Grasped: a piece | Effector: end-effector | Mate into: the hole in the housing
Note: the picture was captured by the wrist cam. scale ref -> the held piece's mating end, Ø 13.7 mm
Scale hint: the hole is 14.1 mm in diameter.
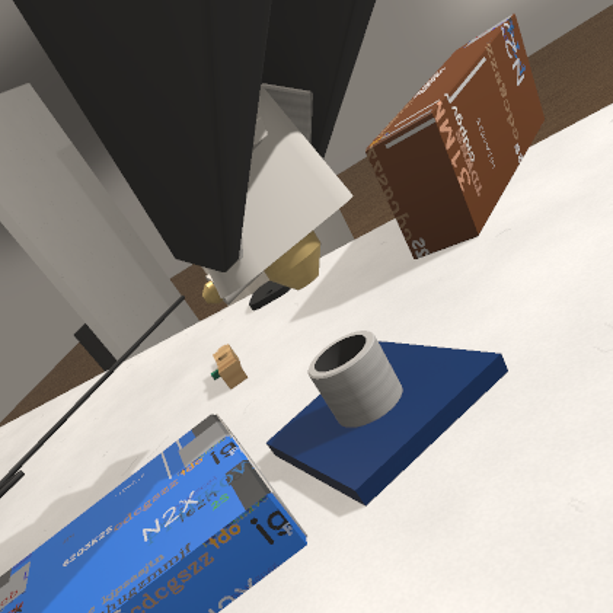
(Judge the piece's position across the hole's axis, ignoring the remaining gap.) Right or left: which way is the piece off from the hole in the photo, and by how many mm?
Right, 2 mm
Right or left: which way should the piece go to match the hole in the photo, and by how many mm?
Left, 2 mm
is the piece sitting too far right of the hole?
yes
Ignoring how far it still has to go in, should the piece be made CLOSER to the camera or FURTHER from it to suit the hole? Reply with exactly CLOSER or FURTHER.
CLOSER
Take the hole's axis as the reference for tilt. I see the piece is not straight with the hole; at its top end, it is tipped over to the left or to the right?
It is tipped to the left.
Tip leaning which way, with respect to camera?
Toward the camera.
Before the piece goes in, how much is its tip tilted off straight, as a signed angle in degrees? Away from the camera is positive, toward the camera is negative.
-7°
